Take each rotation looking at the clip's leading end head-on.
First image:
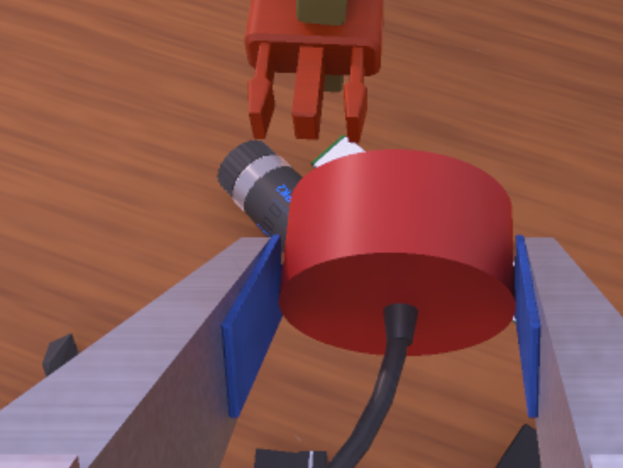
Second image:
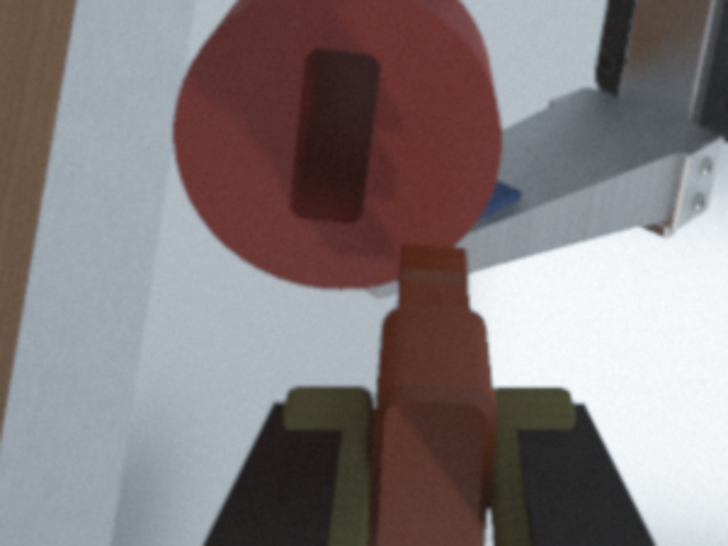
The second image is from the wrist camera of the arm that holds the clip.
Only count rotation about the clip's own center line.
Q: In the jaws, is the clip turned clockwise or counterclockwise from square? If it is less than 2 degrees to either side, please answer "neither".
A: counterclockwise
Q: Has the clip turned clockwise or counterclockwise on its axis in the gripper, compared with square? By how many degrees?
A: counterclockwise, 3 degrees
